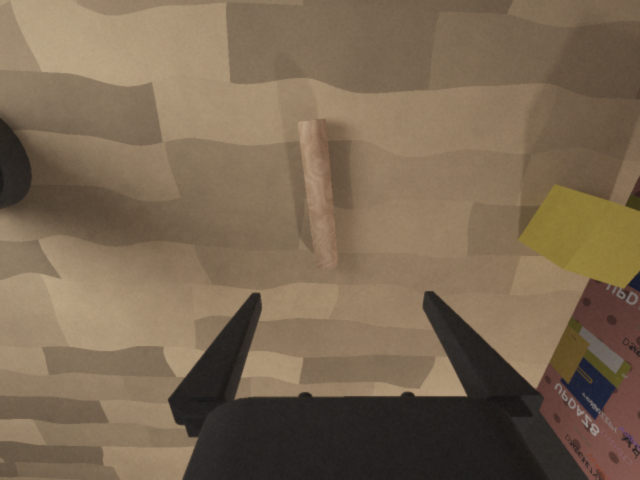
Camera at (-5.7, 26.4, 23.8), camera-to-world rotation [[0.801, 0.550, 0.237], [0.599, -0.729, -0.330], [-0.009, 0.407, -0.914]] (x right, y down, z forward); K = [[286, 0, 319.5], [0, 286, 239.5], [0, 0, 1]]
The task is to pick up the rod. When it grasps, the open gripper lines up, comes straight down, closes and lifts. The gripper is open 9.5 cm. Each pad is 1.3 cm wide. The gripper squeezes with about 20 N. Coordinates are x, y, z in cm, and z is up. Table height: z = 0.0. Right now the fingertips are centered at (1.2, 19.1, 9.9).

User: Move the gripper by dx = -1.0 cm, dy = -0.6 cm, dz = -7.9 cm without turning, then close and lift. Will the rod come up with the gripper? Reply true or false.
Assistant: false
